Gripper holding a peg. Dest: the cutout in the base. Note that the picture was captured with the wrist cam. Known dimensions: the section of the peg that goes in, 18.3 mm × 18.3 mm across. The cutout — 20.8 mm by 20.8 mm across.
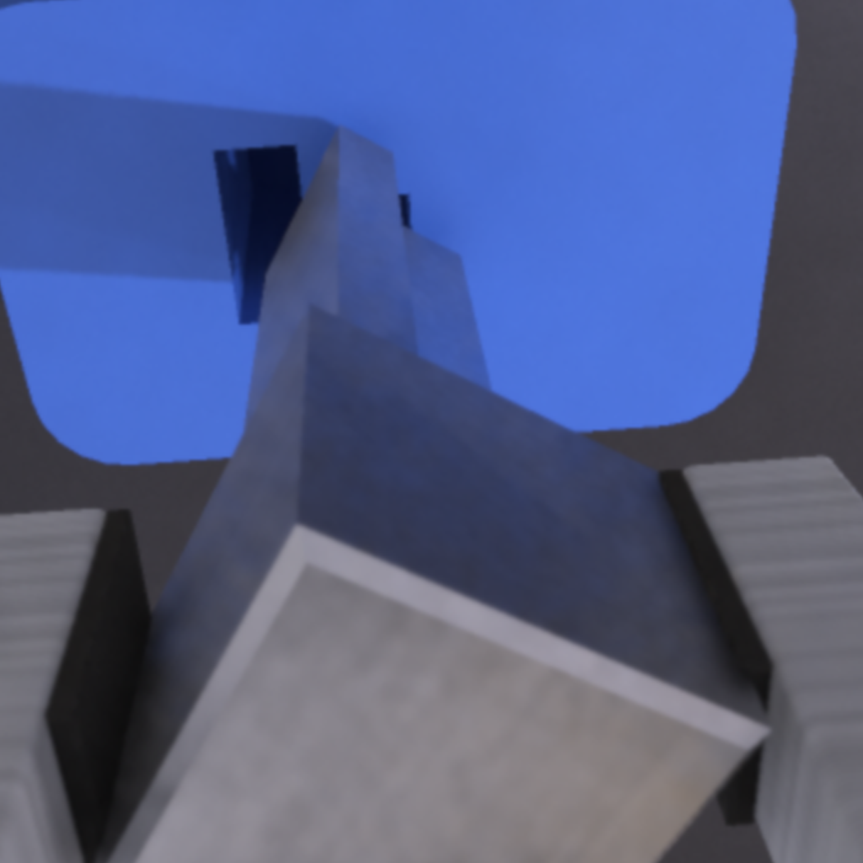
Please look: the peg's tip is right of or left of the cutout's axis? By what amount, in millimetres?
6.4 mm right
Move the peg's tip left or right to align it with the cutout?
Left
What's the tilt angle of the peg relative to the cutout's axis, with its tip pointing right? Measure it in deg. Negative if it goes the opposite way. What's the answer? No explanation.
0
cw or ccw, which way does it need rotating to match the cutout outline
ccw
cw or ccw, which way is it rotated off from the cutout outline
cw
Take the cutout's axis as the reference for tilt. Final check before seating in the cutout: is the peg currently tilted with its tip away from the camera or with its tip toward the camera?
It is tilted with its tip 7° away from the camera.
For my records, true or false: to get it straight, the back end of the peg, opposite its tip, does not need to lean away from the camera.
False
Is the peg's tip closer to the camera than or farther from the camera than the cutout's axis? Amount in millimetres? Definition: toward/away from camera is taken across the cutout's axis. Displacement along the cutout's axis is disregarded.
0.7 mm closer
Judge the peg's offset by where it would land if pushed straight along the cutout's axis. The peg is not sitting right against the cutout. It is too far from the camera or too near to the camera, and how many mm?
Too near to the camera, by 0.7 mm.
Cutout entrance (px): [318, 234]
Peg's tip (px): [376, 239]
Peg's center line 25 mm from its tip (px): [382, 323]
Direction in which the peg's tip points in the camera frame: [-0.02, -0.55, 0.84]
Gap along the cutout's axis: 3.3 mm
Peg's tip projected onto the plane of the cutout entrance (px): [375, 226]
